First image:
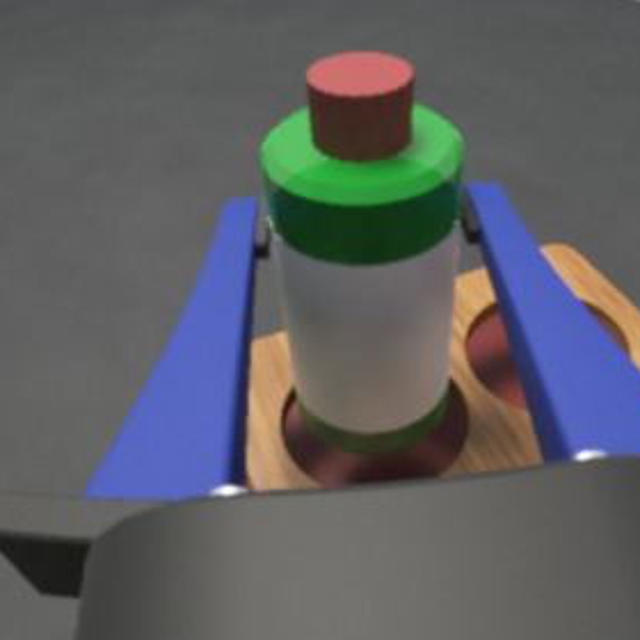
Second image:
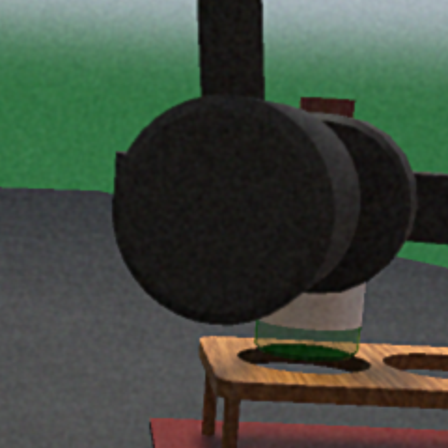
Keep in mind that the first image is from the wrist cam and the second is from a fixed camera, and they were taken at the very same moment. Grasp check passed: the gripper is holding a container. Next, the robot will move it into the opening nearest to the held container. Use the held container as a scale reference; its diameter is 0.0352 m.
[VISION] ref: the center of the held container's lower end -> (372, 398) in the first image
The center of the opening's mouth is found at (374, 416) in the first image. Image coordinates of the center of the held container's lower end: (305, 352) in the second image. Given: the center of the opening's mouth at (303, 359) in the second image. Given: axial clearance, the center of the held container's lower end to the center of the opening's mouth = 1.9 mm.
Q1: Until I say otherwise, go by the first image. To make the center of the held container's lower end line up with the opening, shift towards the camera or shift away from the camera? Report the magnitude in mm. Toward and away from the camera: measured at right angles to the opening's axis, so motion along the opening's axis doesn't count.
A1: towards, 4 mm
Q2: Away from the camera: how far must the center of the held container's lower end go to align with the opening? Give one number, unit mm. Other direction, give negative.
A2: -4
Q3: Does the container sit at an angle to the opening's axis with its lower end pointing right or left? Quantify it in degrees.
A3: 0 degrees
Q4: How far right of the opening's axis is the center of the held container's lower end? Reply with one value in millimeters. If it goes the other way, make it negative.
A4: 0
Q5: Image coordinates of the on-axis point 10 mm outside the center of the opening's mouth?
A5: (373, 390)
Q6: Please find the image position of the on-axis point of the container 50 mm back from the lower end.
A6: (365, 233)
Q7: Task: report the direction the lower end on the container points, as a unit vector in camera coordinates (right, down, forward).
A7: [0.02, 0.85, 0.53]
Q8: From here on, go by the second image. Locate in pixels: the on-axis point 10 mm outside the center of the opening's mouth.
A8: (306, 330)
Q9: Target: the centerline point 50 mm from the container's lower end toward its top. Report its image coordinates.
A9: (318, 202)
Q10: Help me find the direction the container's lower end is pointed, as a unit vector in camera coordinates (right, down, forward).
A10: [-0.06, 0.97, 0.22]
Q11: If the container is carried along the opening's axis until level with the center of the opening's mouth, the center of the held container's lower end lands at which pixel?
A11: (305, 357)
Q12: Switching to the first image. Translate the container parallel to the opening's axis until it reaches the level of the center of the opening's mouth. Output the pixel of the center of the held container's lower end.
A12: (372, 403)
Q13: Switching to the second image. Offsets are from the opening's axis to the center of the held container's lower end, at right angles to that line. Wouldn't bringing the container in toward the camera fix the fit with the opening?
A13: Yes
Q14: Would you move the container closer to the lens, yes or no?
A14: Yes
